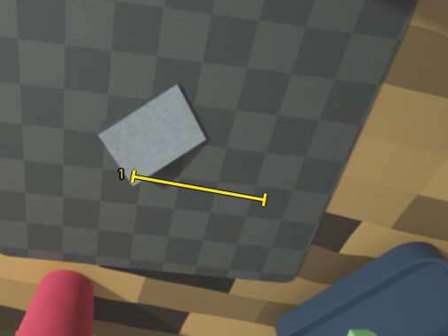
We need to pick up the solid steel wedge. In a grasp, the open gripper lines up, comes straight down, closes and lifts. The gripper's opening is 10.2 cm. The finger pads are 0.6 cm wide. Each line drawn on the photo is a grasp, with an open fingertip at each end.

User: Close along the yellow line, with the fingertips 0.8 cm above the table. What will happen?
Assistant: A finger hits the solid steel wedge on the way in.
